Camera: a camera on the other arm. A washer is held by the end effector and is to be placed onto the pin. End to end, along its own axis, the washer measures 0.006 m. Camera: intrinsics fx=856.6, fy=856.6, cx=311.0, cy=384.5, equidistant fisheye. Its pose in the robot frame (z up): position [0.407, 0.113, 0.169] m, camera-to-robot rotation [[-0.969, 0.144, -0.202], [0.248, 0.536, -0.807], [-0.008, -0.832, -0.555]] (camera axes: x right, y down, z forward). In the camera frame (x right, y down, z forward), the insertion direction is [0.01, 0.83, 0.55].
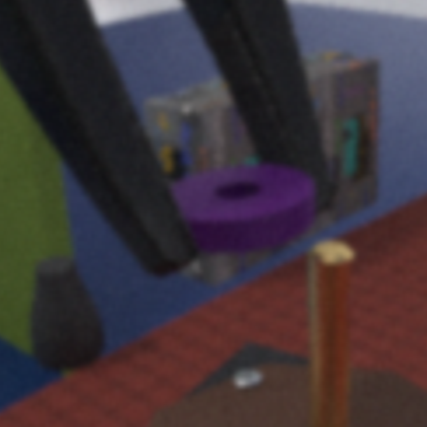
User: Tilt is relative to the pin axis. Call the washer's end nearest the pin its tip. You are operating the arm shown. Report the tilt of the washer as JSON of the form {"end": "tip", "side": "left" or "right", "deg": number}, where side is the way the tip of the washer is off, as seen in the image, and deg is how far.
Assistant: {"end": "tip", "side": "right", "deg": 3}

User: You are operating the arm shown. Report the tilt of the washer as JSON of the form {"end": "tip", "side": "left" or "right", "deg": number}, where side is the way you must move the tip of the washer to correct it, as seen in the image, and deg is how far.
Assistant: {"end": "tip", "side": "left", "deg": 3}

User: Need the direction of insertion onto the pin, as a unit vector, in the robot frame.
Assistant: [0.00, 0.00, -1.00]

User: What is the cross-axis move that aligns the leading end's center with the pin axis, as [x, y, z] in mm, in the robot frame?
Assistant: [-15.1, 3.6, 0.0]

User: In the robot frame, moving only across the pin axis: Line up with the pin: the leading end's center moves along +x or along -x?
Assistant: -x

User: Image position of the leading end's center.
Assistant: (241, 222)

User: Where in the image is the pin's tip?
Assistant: (329, 248)

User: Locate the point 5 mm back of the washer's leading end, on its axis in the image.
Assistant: (238, 196)

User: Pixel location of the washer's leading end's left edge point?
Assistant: (167, 229)

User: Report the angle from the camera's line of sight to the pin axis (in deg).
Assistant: 65

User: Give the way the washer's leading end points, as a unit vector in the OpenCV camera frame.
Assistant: [0.06, 0.82, 0.56]

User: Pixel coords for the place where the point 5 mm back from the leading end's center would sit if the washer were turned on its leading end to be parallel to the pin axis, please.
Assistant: (239, 196)

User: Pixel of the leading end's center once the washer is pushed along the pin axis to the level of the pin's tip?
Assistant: (242, 250)

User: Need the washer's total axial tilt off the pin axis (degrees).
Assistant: 3
